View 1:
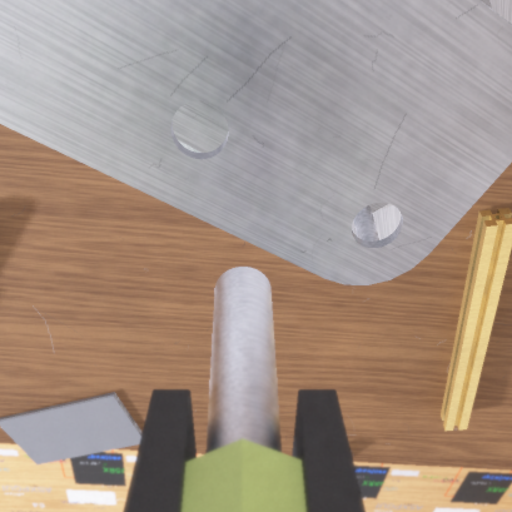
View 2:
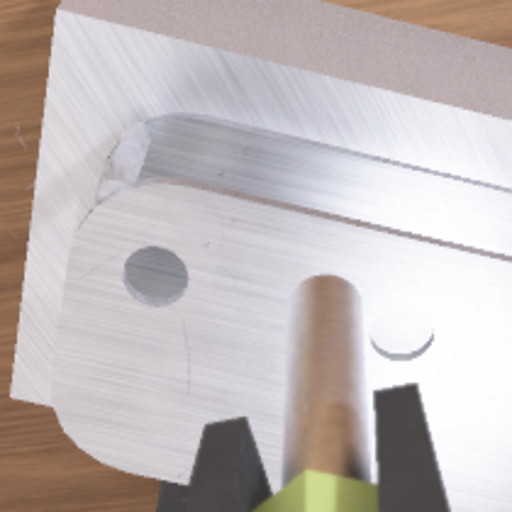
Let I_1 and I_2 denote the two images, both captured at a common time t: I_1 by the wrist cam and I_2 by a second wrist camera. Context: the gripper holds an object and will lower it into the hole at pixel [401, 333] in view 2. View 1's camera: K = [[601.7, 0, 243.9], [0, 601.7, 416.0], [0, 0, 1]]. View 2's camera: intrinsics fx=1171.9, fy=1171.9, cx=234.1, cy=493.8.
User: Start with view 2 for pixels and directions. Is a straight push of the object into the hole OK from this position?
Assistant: No. Swing the object's rear end 4° closer to the camera, pivoting on its tip. Shift the object 11.4 mm right and 17.9 mm farther from the camera. Then slide it straight in.
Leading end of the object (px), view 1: (243, 291)
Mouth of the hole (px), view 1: (199, 131)
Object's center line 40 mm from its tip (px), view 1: (243, 451)
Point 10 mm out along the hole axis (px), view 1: (197, 156)
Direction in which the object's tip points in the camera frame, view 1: [0.00, -0.70, 0.71]
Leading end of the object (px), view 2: (325, 306)
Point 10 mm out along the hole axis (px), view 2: (404, 365)
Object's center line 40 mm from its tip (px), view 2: (326, 493)
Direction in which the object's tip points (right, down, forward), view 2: [0.05, -0.66, 0.75]
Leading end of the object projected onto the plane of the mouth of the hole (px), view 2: (326, 237)
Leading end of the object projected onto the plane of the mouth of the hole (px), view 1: (243, 225)
